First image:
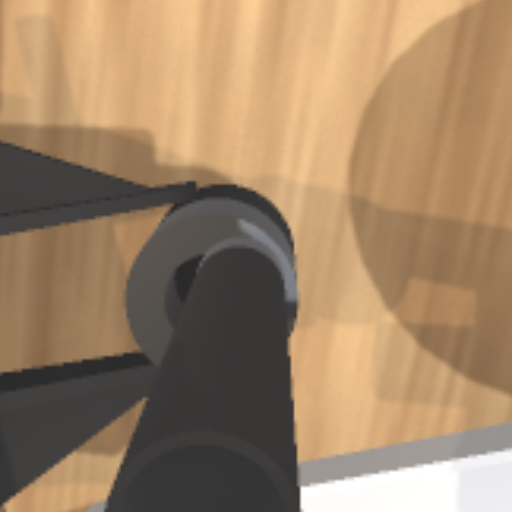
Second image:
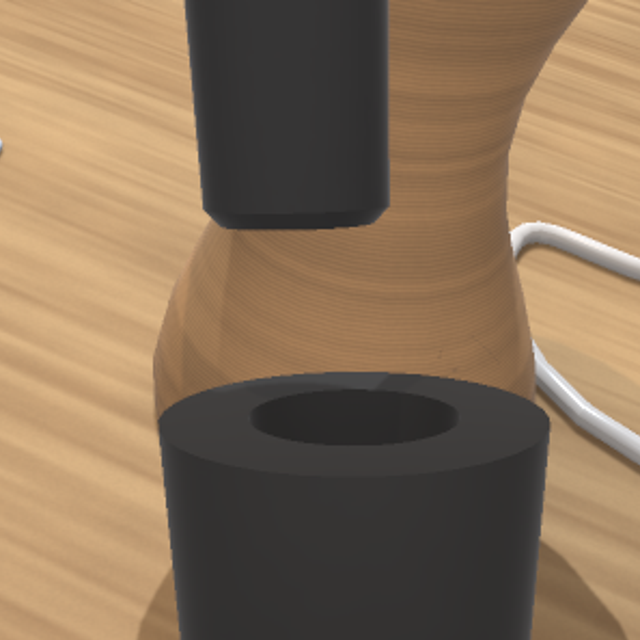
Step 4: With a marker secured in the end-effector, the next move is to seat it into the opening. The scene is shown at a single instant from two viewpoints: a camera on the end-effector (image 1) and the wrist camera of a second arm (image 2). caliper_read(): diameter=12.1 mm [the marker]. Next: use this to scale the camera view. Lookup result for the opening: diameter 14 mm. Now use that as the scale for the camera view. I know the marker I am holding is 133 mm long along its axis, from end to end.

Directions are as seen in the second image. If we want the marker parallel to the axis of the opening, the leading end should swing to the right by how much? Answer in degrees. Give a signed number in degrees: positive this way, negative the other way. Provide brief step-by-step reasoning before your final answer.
Leading end at (297, 224)
10 mm back along its center line: (288, 43)
If it were straight, that would be at (292, 43)
The difference has a component of 3.2 px to the left
At about 16.52 px/mm, that's 3.2 / 16.52 = 0.2 mm
Its back end leans asin(0.2 / 10) = 1° that way, so its leading end points to the right
=> -1
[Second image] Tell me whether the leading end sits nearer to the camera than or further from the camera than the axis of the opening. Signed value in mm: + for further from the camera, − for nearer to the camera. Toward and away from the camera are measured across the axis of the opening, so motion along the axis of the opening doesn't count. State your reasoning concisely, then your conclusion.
Leading end at (297, 224), opening at (354, 414)
Gap along the axis ≈ 11.1 mm
Pushed straight in, it lands at (302, 394)
Its miss has a component of 21.1 px further from the camera
Scale that way ≈ 3.7 px/mm
Offset = 21.1 / 3.7 = 5.7 mm
=> 5.7
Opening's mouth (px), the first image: (211, 301)
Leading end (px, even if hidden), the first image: (240, 280)
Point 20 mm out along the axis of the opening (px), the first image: (204, 327)
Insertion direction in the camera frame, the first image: [0.02, -0.20, 0.98]
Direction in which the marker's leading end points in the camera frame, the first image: [0.02, -0.18, 0.98]
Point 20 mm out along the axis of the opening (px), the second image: (352, 58)
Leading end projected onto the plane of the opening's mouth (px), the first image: (242, 268)
